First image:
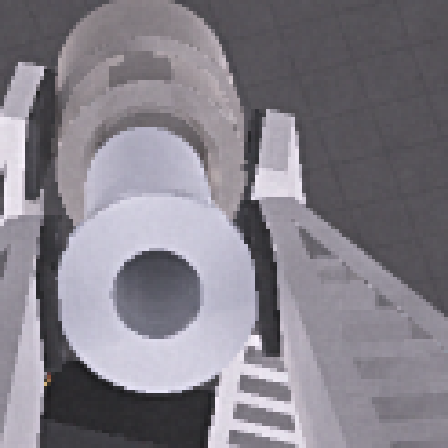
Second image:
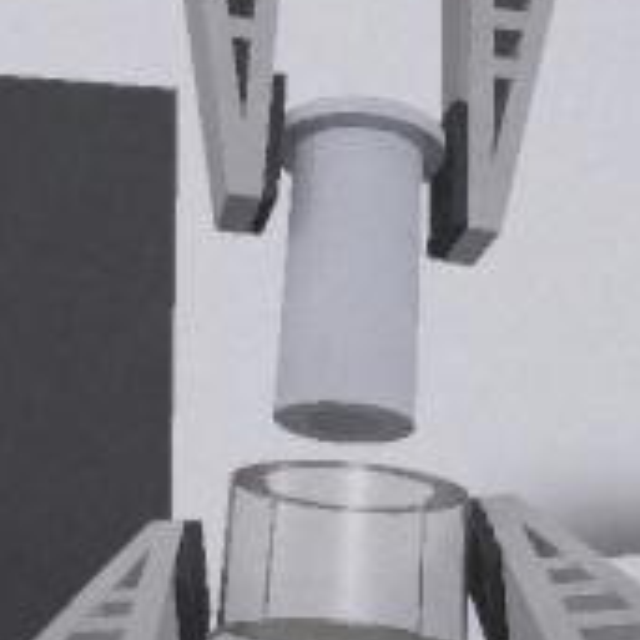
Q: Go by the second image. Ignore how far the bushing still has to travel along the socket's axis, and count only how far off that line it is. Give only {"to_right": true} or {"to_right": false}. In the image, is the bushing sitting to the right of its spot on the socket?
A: {"to_right": false}
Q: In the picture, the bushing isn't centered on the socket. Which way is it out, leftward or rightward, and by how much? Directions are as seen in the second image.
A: Leftward, 1 mm
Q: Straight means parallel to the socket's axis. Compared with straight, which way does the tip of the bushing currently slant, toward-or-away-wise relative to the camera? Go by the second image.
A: Toward the camera
